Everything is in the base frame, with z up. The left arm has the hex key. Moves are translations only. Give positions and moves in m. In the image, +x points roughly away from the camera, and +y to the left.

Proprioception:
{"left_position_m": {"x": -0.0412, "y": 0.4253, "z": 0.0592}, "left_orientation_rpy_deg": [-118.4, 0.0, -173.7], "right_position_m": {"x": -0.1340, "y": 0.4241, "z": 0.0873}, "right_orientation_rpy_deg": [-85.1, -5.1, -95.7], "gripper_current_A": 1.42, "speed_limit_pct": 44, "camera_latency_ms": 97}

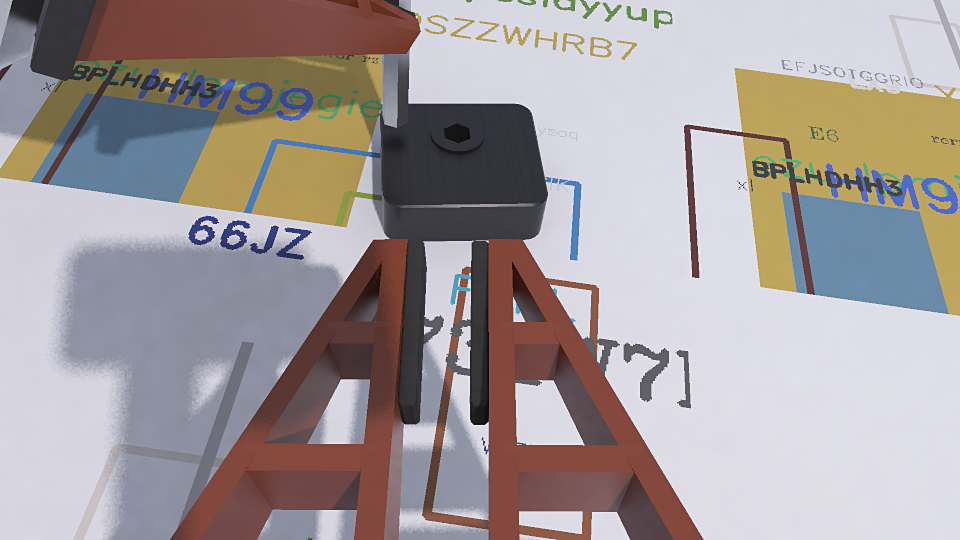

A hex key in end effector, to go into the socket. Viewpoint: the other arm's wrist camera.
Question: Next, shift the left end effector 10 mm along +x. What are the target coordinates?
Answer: {"x": -0.0312, "y": 0.4253, "z": 0.0592}
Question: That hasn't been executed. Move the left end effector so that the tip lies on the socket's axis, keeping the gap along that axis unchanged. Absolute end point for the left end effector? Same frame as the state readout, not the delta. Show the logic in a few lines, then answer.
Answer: Now at {"x": -0.0412, "y": 0.4253, "z": 0.0592}
Move by {"x": -0.0018, "y": -0.0161, "z": 0.0000}
x: -0.0412 - 0.0018 = -0.0430
y: 0.4253 - 0.0161 = 0.4092
z: 0.0592 + 0.0000 = 0.0592
=> {"x": -0.0430, "y": 0.4092, "z": 0.0592}
